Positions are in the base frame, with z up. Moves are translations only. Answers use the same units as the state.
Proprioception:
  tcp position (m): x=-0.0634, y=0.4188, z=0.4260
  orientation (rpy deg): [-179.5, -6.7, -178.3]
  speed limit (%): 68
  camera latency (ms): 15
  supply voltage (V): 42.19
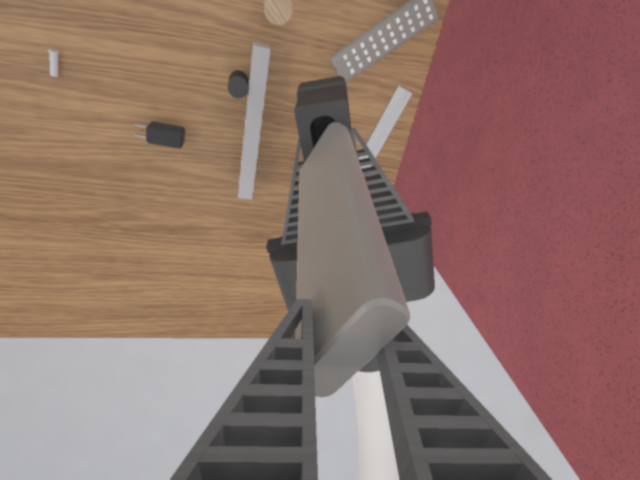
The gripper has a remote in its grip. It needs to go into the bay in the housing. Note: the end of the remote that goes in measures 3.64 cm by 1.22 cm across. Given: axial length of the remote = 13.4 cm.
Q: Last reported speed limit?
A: 68%
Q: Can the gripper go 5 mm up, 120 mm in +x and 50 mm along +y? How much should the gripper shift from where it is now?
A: x=0.1200, y=0.0500, z=0.0050
